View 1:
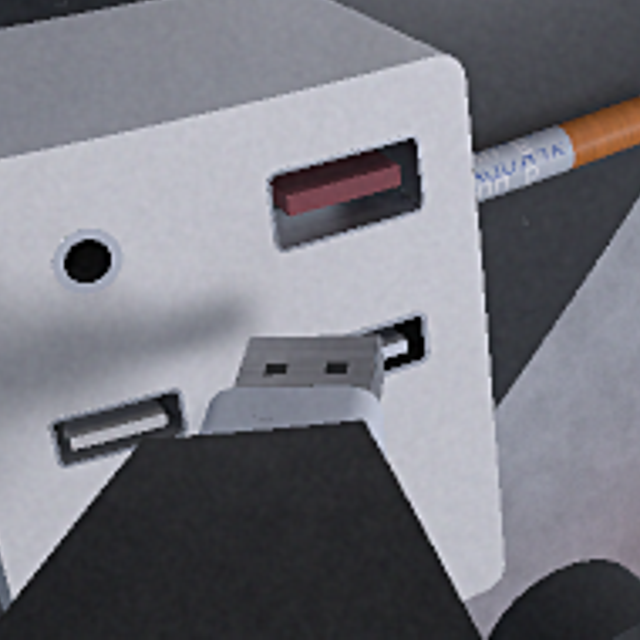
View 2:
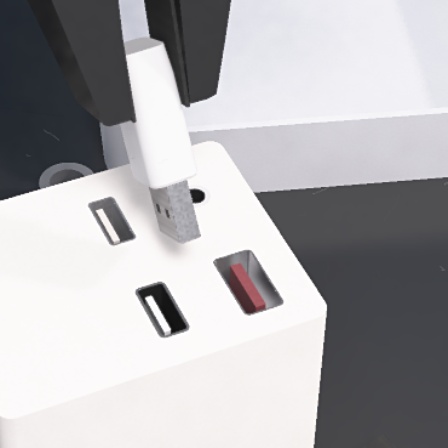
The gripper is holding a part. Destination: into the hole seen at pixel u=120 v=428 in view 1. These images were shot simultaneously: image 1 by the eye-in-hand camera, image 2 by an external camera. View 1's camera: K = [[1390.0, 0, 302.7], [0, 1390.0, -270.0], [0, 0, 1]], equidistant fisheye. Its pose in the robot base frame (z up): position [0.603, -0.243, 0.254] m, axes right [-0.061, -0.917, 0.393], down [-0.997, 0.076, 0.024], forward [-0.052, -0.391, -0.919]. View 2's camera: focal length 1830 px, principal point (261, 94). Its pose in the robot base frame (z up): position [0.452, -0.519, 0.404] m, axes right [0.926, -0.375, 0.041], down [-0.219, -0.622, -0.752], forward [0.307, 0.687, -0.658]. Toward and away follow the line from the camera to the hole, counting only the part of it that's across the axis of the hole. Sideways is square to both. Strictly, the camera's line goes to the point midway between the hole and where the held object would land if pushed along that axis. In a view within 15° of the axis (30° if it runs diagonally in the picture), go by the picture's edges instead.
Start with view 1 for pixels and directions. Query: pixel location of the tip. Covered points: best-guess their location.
(317, 355)

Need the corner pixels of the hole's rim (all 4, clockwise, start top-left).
(52, 423), (177, 390), (185, 432), (62, 465)

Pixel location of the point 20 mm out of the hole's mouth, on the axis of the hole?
(188, 537)

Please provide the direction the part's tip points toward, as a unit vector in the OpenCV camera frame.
[0.13, -0.13, 0.98]

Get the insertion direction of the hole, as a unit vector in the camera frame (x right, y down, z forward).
[-0.39, -0.02, 0.92]

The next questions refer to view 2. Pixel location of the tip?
(180, 234)

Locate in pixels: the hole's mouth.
(111, 221)

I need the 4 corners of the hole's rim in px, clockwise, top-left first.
(89, 204), (111, 197), (134, 237), (112, 244)

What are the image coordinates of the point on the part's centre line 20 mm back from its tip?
(156, 137)

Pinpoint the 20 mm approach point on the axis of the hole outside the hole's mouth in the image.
(110, 148)

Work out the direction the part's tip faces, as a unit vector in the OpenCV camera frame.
[0.22, 0.95, 0.23]

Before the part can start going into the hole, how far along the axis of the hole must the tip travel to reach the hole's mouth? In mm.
9 mm

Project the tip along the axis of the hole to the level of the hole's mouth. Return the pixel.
(180, 267)

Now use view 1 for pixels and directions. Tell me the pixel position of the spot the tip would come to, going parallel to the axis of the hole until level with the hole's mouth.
(278, 315)

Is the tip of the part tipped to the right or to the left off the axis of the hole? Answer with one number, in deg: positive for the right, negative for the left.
29.5

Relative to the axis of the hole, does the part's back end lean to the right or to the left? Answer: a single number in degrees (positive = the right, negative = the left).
-29.5

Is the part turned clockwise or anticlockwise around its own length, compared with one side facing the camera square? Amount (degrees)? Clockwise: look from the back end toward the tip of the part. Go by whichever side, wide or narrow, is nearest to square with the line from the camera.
16.8° anticlockwise

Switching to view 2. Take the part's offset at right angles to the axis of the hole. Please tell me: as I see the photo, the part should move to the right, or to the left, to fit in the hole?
To the left
